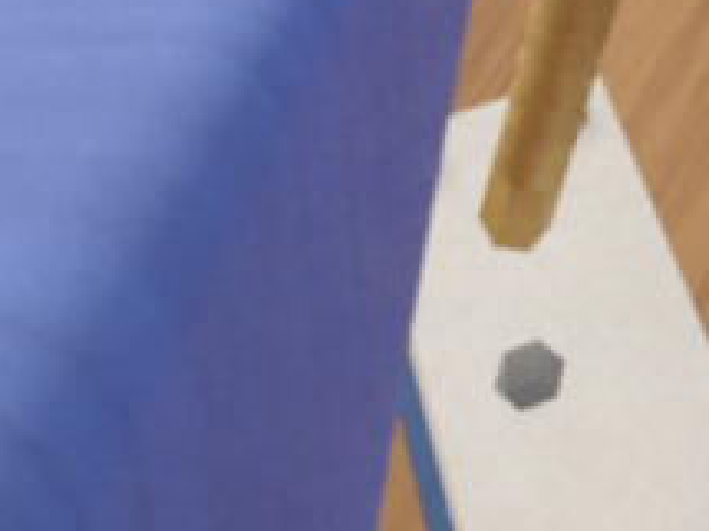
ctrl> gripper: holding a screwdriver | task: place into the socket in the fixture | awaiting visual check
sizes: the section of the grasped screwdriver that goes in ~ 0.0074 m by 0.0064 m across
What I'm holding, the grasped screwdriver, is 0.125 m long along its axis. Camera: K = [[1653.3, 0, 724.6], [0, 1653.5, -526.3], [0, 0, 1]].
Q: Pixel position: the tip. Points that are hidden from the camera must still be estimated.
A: (513, 224)

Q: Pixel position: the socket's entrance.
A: (529, 375)

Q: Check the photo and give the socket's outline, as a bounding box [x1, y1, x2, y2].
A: [494, 340, 564, 411]

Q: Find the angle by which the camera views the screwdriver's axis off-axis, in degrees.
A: 37

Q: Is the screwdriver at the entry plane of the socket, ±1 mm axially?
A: no

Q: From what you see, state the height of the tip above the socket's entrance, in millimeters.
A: 26.0

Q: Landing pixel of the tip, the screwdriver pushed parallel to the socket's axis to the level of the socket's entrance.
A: (532, 368)

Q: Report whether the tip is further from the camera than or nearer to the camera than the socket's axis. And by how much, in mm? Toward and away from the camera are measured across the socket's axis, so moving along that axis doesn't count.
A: 0.7 mm further

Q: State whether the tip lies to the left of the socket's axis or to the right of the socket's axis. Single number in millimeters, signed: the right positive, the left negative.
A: 0.4

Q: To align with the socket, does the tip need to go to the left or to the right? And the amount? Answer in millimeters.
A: 0.4 mm left

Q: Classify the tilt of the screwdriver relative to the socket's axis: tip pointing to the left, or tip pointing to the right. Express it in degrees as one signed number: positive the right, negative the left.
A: -15

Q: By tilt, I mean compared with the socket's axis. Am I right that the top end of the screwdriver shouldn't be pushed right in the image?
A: Yes

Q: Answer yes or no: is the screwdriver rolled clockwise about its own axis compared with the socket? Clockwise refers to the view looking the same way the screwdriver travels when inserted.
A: yes
